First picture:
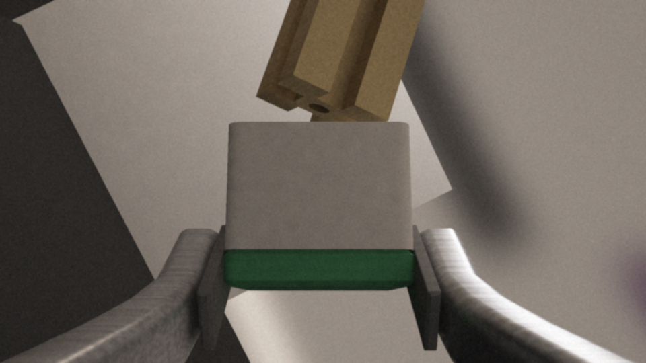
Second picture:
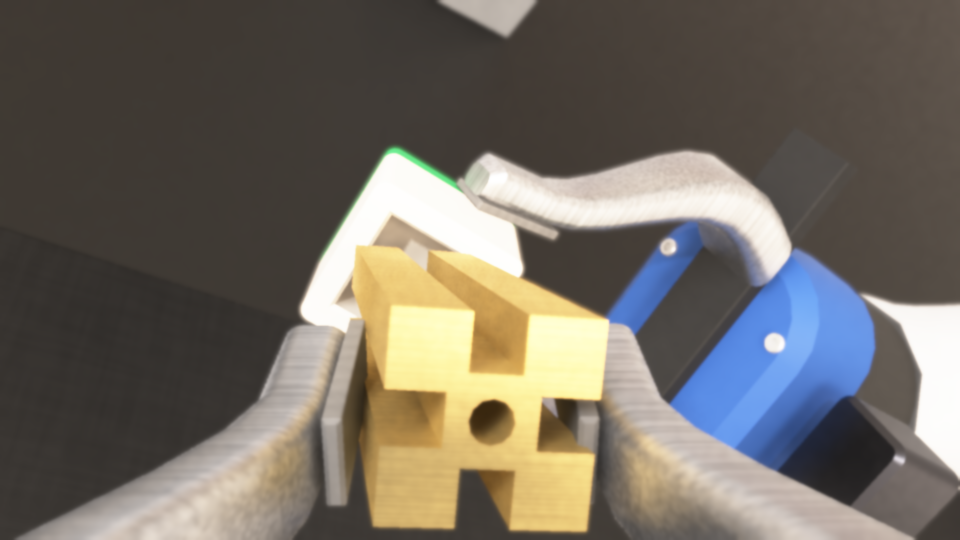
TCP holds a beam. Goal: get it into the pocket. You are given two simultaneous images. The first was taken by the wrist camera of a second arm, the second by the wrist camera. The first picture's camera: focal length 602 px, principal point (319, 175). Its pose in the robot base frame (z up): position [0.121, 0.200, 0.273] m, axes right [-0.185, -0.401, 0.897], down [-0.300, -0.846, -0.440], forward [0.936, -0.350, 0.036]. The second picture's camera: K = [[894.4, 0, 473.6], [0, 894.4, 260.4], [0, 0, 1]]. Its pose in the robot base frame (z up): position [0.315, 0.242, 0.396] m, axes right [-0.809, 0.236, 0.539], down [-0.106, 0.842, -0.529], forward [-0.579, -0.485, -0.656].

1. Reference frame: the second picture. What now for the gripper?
Swing the beam's back end 7° to the left and 16° away from the viewer, pivoting on its tip. Turn it 26° clockwise, as seen from its back end. Then push it straight in.

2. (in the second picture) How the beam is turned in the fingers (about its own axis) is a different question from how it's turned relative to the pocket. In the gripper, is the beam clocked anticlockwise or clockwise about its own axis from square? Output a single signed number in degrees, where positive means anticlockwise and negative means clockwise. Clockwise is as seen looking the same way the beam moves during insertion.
-5
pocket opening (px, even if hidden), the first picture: (319, 145)
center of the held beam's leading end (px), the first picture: (318, 108)
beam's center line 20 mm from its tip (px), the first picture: (349, 17)
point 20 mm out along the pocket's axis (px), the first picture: (319, 47)
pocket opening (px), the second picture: (410, 289)
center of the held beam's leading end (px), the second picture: (408, 306)
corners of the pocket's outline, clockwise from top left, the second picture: (391, 215), (488, 273), (429, 359), (333, 305)
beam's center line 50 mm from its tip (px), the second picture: (450, 364)
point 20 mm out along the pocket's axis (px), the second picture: (404, 336)
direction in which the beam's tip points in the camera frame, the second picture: [-0.17, -0.09, 0.98]
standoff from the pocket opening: 7.5 mm
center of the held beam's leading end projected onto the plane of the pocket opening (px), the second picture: (410, 289)
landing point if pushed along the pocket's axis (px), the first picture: (318, 145)

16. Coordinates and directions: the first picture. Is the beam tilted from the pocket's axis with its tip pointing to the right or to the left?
left

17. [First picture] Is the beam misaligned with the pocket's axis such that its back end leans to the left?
no

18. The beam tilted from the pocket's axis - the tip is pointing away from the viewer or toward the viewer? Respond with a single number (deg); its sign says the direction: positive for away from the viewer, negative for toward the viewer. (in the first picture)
0

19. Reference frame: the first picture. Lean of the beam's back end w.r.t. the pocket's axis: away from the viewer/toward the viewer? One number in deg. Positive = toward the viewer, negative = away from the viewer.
0
